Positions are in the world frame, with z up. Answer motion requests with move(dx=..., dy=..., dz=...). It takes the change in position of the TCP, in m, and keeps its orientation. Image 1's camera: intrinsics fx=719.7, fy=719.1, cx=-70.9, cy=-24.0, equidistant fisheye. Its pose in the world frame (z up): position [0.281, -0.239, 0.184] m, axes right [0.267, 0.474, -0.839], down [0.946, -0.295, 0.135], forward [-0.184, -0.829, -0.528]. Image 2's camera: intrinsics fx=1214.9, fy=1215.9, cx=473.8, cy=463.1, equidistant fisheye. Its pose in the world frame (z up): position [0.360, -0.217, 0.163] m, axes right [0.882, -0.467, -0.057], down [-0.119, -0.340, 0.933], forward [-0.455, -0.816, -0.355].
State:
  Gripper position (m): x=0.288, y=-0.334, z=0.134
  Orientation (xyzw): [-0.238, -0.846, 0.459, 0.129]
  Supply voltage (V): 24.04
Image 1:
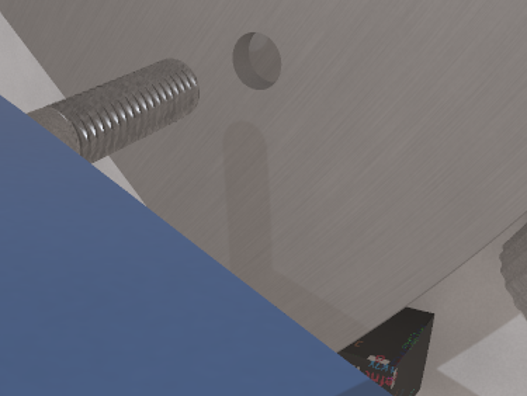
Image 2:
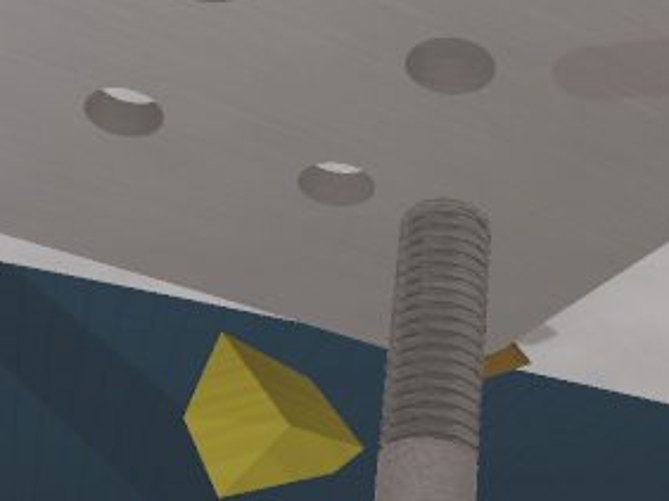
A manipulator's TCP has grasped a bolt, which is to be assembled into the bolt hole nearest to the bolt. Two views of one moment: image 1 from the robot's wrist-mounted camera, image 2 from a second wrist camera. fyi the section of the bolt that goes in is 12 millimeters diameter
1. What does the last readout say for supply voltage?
24.04 V

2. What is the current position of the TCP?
x=0.288, y=-0.334, z=0.134

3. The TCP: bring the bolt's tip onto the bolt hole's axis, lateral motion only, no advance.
move(dx=0.001, dy=0.004, dz=0.000)

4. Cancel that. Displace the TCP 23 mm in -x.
move(dx=-0.023, dy=0.000, dz=0.000)
